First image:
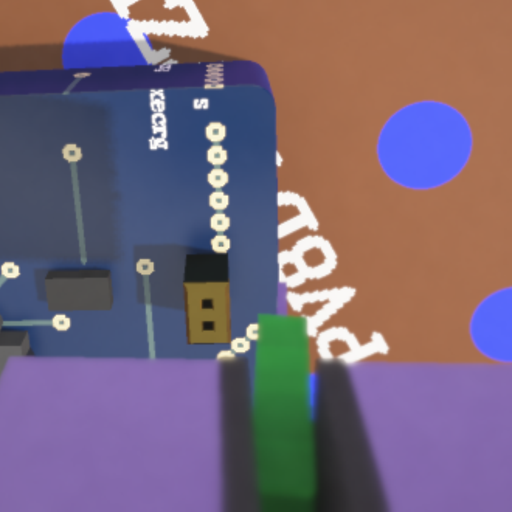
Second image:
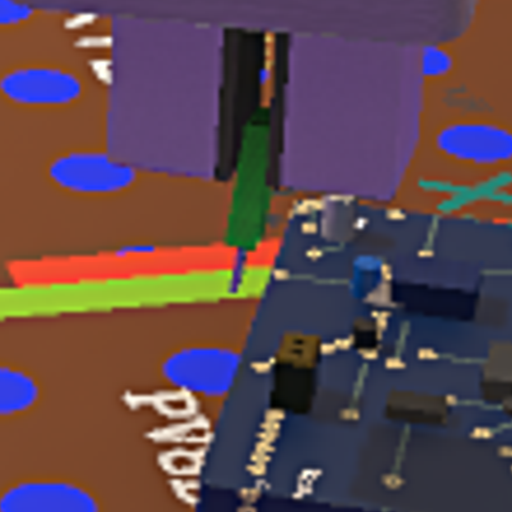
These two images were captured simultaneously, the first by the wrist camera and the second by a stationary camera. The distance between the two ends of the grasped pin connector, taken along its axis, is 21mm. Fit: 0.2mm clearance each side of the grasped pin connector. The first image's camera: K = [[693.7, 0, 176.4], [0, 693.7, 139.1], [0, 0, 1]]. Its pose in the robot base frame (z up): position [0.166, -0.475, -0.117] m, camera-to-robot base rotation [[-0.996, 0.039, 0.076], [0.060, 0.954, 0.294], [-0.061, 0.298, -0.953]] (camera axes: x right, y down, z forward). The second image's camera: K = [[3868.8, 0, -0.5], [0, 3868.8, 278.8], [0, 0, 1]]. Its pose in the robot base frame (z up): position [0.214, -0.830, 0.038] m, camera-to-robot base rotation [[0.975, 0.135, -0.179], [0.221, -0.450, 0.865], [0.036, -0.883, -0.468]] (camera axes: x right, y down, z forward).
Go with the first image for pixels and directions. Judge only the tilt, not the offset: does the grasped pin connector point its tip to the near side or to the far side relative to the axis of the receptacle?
Near side

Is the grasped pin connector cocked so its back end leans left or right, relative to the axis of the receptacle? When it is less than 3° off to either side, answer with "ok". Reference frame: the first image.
Left

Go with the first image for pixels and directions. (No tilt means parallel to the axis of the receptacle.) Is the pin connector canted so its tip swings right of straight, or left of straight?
Right

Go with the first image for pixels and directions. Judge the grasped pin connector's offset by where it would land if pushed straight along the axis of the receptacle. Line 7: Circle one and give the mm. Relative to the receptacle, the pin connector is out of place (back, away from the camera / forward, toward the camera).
Forward, toward the camera, 8.2 mm

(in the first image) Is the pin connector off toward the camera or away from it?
toward

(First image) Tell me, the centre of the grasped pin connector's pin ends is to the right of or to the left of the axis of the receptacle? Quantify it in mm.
6.8 mm right

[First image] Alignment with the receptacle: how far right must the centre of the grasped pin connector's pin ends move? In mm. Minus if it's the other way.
-6.8
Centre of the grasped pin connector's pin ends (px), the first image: [281, 298]
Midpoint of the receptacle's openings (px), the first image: [207, 316]
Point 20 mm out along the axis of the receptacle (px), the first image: [202, 460]
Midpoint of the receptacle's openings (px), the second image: [298, 346]
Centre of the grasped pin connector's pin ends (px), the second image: [235, 288]
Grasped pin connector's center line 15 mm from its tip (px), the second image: [257, 166]
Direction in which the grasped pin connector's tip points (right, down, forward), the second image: [-0.15, 0.91, 0.38]
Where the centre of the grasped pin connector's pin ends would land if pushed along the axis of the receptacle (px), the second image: [229, 371]
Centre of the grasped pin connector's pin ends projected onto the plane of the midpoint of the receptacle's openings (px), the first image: [272, 240]

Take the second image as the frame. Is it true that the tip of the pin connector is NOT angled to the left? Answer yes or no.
no

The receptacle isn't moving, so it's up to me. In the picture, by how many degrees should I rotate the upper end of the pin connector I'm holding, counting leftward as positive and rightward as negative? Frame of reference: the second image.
5.8°
